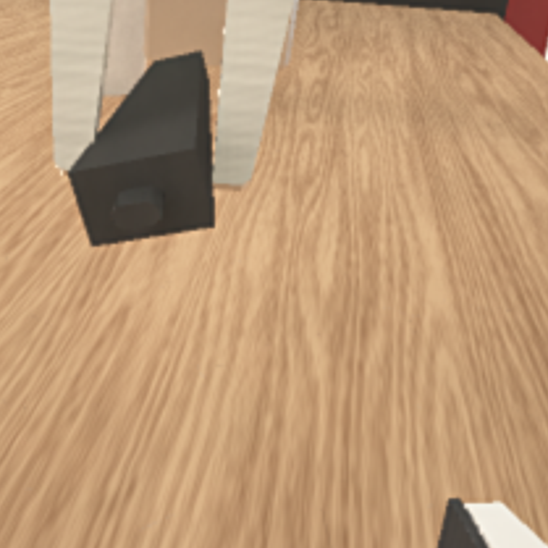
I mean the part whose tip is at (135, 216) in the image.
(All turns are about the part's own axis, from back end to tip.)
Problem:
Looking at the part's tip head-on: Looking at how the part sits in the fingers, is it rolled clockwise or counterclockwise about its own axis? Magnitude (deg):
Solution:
17.8 degrees counterclockwise
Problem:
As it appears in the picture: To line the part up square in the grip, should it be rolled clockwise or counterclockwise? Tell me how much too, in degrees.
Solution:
17.8 degrees clockwise
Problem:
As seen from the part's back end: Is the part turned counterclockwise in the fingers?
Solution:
no
